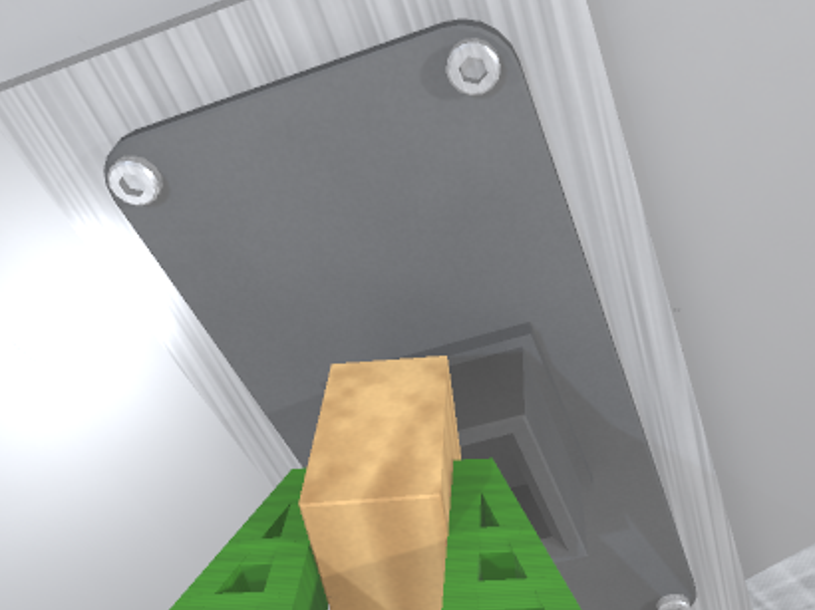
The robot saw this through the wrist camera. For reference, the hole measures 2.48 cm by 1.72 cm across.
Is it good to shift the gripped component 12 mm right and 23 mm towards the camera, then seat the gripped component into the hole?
No. That move goes the wrong way. Tilt the gripped component's rear end 3° away from the camera, pivoting on its leading end. Turn it 15° counterclockwise, as seen from its rear end. Shift the gripped component 12 mm right and 23 mm away from the camera. Then push it straight in.
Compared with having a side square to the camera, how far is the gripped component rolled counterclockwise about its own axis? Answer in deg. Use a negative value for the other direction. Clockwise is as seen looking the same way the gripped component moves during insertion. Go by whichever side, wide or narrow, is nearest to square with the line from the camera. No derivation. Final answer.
13
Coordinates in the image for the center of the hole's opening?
(477,510)
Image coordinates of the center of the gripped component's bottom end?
(401,424)
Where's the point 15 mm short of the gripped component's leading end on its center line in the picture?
(392,506)
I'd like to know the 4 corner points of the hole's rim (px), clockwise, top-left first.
(396,472), (504,445), (553,546), (454,568)
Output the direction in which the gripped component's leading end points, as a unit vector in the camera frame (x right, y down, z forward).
[-0.03, -0.57, 0.82]
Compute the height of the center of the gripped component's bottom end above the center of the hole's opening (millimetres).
5 mm
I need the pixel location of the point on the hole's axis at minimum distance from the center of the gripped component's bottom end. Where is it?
(477,537)
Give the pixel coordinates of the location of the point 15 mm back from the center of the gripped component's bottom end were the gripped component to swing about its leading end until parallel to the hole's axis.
(390,511)
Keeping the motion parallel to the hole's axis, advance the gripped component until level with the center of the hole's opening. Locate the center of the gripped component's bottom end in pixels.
(405,398)
